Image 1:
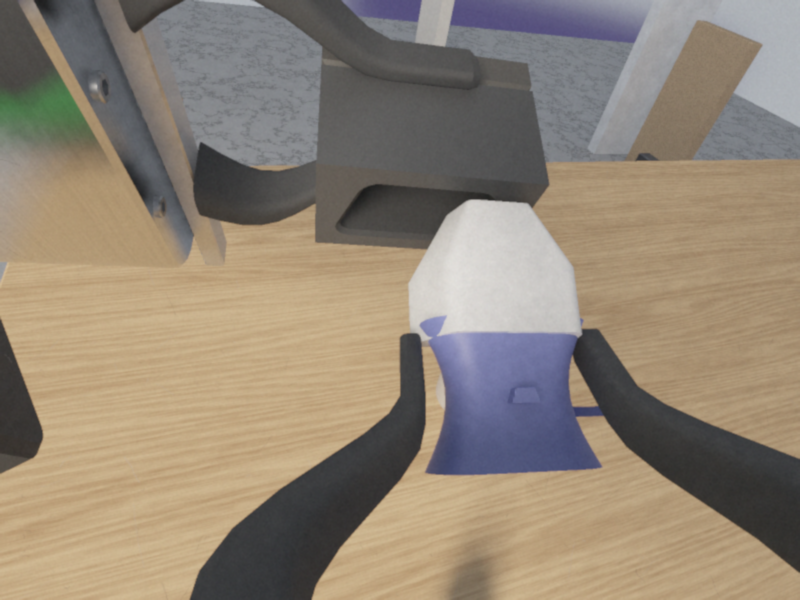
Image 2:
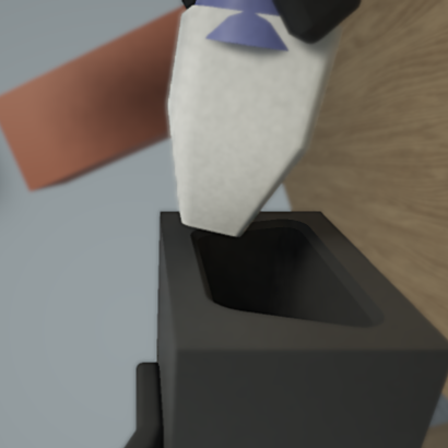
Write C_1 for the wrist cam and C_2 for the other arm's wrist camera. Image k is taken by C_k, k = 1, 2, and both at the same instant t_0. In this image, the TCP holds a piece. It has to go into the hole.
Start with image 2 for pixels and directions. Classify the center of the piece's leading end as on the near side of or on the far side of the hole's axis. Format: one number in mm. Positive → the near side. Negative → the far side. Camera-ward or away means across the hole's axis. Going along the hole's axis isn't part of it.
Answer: -11

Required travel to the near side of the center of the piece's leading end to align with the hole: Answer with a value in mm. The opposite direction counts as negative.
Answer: 11

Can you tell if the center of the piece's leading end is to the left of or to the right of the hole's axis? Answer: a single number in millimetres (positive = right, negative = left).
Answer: -9

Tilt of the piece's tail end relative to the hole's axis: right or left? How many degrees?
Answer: 7° right

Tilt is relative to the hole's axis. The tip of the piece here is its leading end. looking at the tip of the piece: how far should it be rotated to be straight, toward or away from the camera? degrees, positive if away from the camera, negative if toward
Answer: +3°

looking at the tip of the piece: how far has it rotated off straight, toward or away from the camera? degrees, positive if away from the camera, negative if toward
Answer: -3°
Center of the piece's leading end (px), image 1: (492, 211)
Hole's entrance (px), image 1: (422, 216)
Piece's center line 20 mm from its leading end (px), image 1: (500, 309)
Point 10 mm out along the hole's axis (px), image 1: (424, 258)
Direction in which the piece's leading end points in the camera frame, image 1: [-0.03, -0.96, 0.26]
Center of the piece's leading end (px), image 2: (206, 215)
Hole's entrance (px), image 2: (268, 261)
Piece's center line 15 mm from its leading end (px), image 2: (228, 110)
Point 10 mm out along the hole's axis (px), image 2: (278, 186)
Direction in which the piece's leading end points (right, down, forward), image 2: [-0.14, 0.87, 0.48]
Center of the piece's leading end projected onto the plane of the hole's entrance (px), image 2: (205, 229)
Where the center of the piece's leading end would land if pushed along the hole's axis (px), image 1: (491, 201)
